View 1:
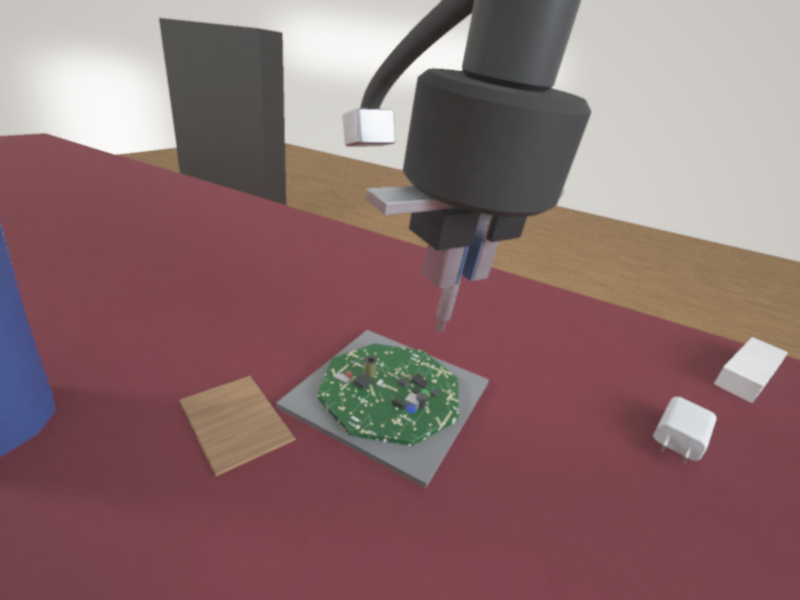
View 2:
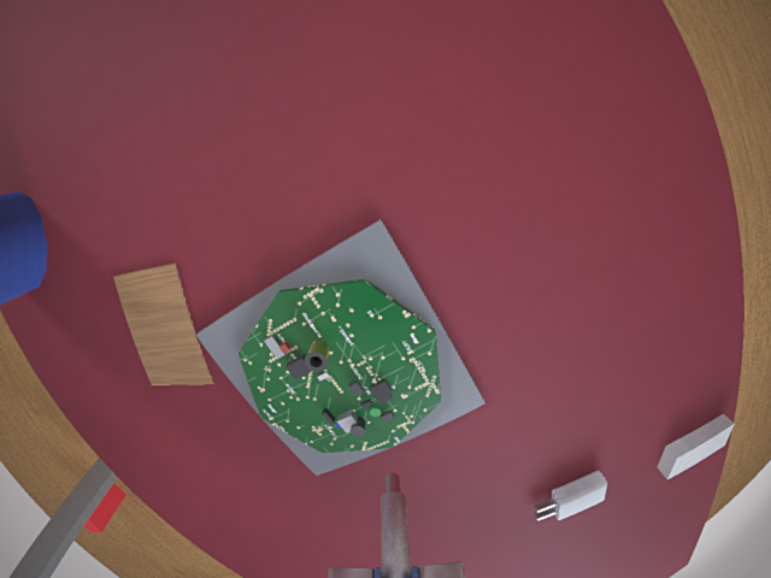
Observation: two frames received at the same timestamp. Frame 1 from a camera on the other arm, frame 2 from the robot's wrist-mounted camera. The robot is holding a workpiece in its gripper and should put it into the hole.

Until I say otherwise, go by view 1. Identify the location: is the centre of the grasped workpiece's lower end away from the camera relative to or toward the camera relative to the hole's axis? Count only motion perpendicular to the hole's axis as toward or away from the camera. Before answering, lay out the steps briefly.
View 1: tip at (439, 330), hole at (370, 360)
View 2: tip at (392, 475), hole at (315, 361)
Let g be the gap along the axis, d the offset away from view 1's camera, and s the offset to the right in view 1
s ≈ 44.1 mm
In view 1 it looks 23.5 mm out along the axis: 0.8 g + 0.6 d - 0.05 s = 23.5
In view 2 it looks 34.5 mm out along the axis: 0.52 g - 0.82 d + 0.23 s = 34.5
Solving: g = 36.9 mm, d = -6.3 mm
So: Toward
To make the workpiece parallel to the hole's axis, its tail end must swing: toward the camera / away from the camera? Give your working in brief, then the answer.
Tip at (439, 330)
30 mm back along its center line: (449, 292)
If it were straight, that would be at (447, 290)
The difference has a component of 1.5 px toward the camera
At about 0.73 px/mm, that's 1.5 / 0.73 = 2.1 mm
Its tail end leans asin(2.1 / 30) = 4° that way, so its tip points away from the camera
So: Away
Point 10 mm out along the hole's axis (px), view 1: (371, 348)
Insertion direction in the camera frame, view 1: [-0.11, 0.87, 0.48]
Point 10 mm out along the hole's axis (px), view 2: (312, 373)
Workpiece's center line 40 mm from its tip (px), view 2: (396, 568)
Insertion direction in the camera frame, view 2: [-0.02, -0.27, 0.96]
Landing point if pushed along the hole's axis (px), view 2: (389, 417)
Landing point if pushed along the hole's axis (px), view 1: (431, 374)
